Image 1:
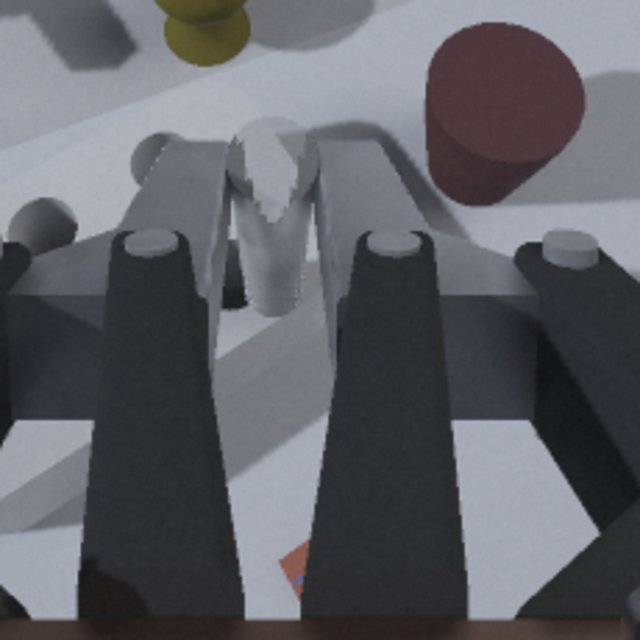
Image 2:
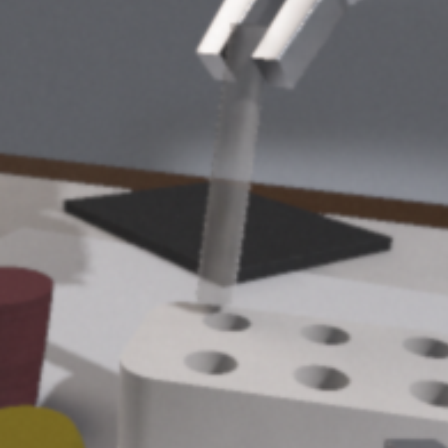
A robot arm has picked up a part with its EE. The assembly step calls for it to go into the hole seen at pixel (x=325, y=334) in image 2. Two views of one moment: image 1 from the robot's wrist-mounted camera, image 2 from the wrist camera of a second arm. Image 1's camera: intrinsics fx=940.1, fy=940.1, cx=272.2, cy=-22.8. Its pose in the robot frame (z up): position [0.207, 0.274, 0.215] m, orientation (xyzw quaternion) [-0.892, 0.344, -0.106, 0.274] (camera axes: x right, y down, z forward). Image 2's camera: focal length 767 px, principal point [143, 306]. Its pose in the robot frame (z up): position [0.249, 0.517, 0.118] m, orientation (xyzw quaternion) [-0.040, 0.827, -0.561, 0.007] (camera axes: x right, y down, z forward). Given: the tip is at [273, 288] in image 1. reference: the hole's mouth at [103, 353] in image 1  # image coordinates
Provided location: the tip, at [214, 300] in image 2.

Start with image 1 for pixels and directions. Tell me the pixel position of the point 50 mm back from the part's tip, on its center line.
[273, 217]
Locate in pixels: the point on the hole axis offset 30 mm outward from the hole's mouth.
[74, 308]
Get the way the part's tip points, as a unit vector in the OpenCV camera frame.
[0.00, 0.49, 0.87]
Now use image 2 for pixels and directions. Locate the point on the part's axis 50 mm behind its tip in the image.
[237, 124]
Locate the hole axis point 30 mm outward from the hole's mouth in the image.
[339, 228]
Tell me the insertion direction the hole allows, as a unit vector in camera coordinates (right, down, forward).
[-0.03, 0.93, 0.37]
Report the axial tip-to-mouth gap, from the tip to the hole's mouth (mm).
3.0 mm
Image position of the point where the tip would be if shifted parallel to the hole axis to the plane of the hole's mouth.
[213, 310]
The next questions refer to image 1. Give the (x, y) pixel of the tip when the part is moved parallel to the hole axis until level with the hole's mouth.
[273, 293]
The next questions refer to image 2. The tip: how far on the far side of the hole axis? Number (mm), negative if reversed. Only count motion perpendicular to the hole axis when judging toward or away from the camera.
9.3
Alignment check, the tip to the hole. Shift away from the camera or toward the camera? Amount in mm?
Toward, 9.3 mm
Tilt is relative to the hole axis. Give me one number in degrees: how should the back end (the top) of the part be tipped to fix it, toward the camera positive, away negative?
+4°
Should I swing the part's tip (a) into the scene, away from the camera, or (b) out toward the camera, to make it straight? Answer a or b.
a
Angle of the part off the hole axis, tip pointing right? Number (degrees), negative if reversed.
-3
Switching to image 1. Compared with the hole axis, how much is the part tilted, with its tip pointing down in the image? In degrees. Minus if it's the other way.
-5
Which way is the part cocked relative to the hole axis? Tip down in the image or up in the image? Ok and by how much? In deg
Up, 5°
